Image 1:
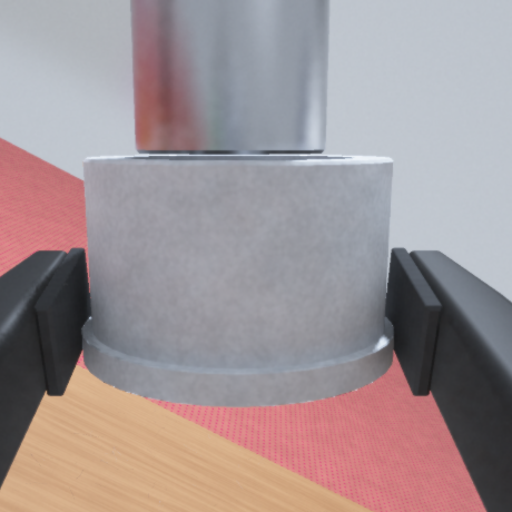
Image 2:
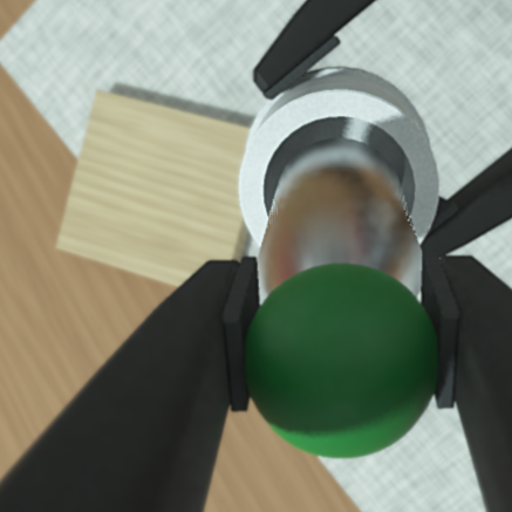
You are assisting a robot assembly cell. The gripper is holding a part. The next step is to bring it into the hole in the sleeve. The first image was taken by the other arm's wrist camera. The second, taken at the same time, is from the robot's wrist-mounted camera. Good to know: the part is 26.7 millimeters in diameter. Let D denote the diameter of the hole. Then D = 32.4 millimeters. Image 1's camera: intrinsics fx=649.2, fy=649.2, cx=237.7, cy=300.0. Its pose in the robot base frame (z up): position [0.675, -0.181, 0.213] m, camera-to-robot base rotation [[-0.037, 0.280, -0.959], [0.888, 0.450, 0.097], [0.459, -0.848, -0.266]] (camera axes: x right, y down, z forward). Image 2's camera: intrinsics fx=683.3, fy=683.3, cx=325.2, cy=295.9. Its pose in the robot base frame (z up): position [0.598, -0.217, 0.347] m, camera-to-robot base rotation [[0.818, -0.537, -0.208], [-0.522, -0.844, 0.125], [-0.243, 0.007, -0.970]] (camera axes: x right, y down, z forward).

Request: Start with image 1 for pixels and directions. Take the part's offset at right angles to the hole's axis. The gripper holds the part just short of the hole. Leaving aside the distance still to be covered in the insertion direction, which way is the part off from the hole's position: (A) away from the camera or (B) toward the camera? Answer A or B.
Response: A
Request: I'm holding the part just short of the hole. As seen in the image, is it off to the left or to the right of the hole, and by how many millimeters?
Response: To the left, 1 mm
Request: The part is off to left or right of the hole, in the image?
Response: Left
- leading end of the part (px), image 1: [230, 153]
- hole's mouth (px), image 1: [238, 157]
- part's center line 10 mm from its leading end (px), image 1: [230, 78]
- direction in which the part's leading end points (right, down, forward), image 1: [0.00, 0.97, 0.23]
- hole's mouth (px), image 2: [338, 193]
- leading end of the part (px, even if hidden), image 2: [338, 200]
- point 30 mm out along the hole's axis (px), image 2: [339, 242]
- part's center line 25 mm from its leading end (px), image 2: [339, 240]
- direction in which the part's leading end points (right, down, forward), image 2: [0.01, -0.42, 0.91]
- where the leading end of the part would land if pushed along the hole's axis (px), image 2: [338, 199]
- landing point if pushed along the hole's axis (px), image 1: [230, 157]
